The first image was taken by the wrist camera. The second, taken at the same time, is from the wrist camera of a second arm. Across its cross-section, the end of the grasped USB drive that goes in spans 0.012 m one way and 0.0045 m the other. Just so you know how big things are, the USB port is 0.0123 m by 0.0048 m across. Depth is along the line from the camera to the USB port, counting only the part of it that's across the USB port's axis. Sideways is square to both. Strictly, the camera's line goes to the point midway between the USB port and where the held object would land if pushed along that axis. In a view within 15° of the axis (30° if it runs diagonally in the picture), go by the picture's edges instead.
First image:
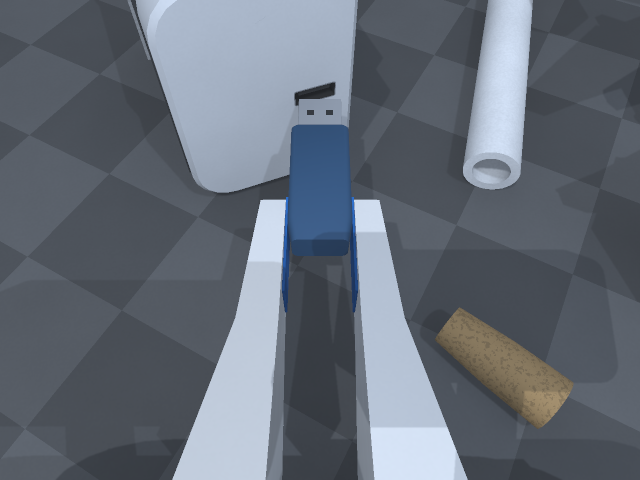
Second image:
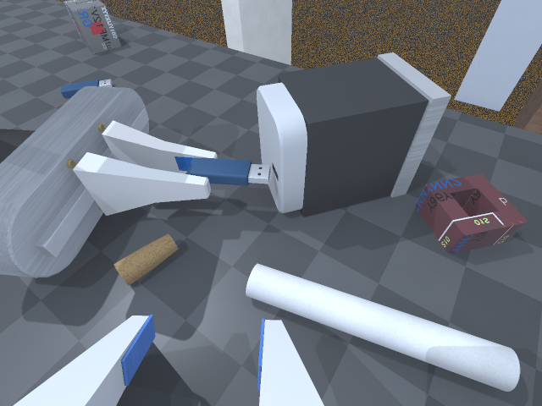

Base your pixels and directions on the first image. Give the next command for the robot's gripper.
Swing the grasped USB drive's tail end 20° right and 9° away from the camera, pivoting on its leading end. Shift the grasped USB drive 0.9 mm towards the camera. Then guide it straight in.
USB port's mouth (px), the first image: x=315, y=93
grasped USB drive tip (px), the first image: x=320, y=104
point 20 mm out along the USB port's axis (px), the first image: x=342, y=141
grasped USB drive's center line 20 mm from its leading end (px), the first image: x=320, y=157
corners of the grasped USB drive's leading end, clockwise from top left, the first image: x=298, y=98, x=341, y=98, x=340, y=110, x=299, y=110
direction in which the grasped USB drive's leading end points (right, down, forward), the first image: [0.00, -0.84, 0.54]
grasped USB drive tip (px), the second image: x=269, y=174
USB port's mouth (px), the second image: x=275, y=171
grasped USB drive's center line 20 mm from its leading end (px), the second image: x=236, y=172
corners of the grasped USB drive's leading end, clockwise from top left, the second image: x=270, y=164, x=270, y=170, x=268, y=184, x=268, y=178
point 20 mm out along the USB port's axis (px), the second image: x=242, y=179
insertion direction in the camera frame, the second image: [0.96, -0.23, 0.16]
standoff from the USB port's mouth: 3.6 mm
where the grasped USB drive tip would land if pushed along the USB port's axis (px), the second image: x=275, y=173
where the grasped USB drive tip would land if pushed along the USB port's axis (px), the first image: x=315, y=96
